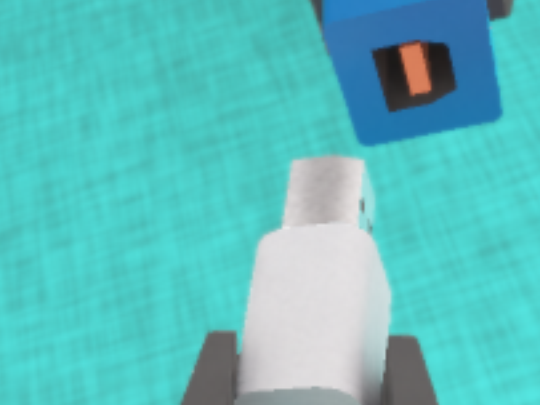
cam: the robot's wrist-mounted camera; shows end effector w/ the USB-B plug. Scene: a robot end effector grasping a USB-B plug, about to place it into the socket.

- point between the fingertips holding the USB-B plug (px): [311, 365]
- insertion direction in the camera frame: [0.02, -0.81, 0.58]
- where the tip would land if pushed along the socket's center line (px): [336, 106]
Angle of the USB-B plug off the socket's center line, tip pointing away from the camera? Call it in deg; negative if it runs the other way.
-0.7
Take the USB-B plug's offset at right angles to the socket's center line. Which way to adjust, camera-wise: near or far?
Near.
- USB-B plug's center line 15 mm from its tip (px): [323, 292]
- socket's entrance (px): [416, 74]
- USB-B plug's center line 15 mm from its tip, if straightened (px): [335, 291]
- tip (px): [336, 182]
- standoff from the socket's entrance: 12 mm
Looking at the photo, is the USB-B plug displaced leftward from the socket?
Yes
